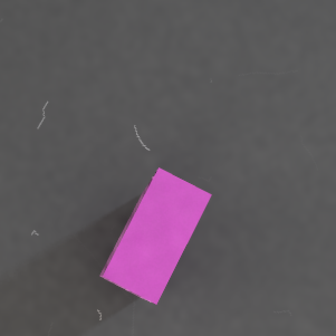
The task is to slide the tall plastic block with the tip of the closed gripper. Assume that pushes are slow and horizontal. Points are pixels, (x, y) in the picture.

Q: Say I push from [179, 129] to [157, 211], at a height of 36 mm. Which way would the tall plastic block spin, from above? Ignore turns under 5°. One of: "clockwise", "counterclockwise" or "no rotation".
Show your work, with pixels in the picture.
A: In the picture, it goes mostly down.
The center of mass is at [148, 240].
The push's line passes through the center of mass.
Pushing down, through the center of mass, slides it with almost no turn.
Answer: no rotation
